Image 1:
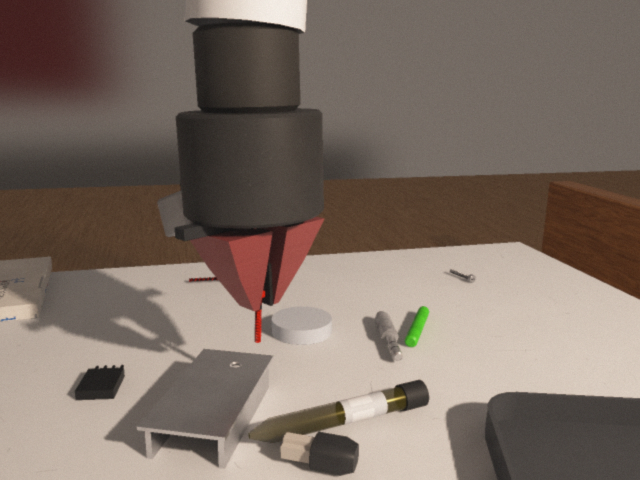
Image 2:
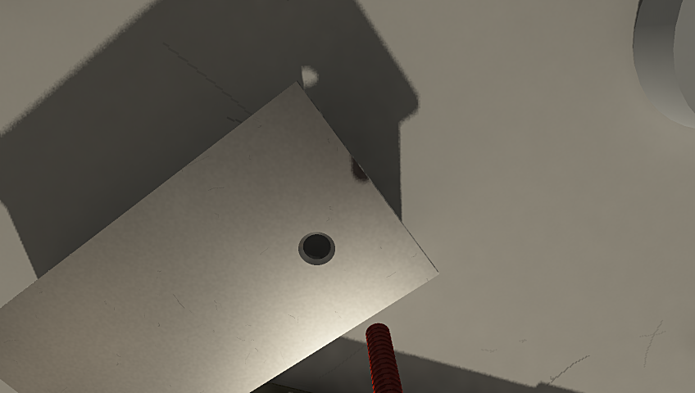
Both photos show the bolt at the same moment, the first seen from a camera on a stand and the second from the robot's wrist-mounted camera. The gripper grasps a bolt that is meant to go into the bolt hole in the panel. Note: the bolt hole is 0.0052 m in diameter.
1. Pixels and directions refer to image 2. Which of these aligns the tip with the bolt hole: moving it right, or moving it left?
Left

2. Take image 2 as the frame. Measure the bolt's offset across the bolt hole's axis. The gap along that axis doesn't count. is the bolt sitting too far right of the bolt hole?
yes

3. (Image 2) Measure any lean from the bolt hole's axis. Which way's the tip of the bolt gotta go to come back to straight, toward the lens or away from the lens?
Away

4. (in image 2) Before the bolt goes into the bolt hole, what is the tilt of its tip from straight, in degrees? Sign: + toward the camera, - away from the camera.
+2°

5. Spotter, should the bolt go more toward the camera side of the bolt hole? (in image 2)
Yes

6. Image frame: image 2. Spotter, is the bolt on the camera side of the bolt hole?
No

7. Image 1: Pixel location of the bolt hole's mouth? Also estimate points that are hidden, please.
(235, 364)

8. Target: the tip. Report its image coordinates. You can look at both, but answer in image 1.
(257, 341)

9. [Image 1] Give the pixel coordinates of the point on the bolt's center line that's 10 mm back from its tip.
(258, 325)

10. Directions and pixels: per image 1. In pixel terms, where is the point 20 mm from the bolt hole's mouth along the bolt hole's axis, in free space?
(234, 332)

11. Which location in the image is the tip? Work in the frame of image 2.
(377, 332)

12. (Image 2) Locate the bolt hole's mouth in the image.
(316, 248)

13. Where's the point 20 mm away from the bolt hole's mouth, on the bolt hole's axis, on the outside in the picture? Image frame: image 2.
(311, 313)

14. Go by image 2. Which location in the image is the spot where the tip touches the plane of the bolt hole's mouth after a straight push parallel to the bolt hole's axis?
(370, 285)

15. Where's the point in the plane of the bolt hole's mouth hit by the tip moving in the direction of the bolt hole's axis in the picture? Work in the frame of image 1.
(258, 363)
